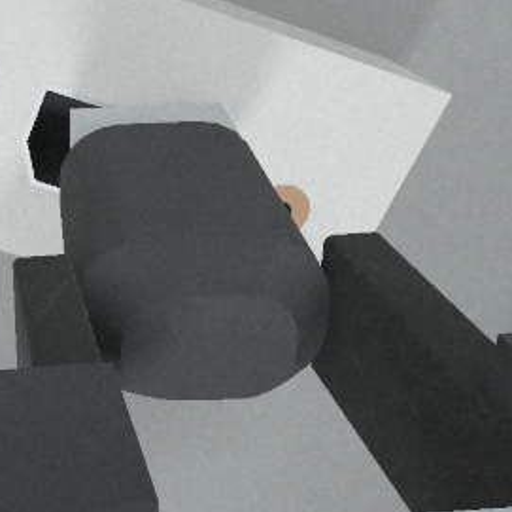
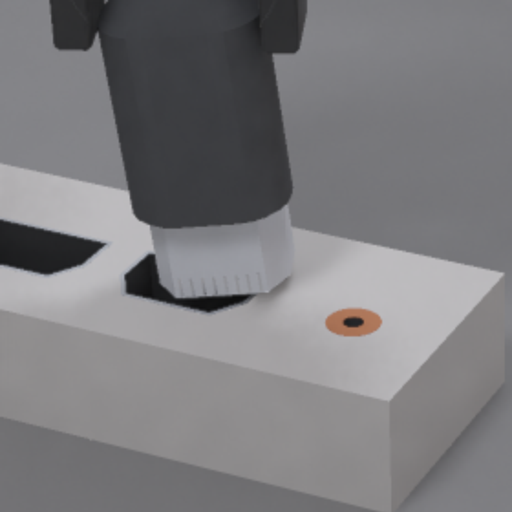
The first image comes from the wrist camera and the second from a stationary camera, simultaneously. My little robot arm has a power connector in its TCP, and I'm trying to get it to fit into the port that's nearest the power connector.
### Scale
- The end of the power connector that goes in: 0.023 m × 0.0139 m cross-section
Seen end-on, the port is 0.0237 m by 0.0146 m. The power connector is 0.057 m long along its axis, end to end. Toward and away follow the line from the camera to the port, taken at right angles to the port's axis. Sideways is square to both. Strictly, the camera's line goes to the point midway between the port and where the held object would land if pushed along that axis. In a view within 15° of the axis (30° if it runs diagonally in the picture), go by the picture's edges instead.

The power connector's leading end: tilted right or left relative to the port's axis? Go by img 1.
Right
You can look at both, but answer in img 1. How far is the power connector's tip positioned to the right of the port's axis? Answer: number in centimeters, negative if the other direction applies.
0.65
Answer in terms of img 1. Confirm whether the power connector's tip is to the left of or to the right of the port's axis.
Right
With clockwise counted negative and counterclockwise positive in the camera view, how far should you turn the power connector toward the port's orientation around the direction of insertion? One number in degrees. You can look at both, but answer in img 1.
-22.4°
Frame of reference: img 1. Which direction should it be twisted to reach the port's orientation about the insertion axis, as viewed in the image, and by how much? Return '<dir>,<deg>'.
clockwise,22.4
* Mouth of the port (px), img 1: [99, 154]
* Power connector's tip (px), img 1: [143, 147]
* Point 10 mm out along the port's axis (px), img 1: [111, 177]
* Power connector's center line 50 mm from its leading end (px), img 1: [197, 314]
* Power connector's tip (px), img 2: [226, 275]
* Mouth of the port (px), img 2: [187, 284]
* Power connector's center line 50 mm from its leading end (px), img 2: [181, 15]
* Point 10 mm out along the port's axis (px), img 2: [184, 234]
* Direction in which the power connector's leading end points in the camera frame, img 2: [0.08, 0.83, 0.55]
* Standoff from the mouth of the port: 0.13 cm
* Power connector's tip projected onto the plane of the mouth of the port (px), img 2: [227, 282]
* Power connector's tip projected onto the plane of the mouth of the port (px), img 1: [141, 144]
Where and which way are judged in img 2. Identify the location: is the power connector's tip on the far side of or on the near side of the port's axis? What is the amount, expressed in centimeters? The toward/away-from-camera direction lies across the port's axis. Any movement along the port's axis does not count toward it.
Far side, 0.01 cm
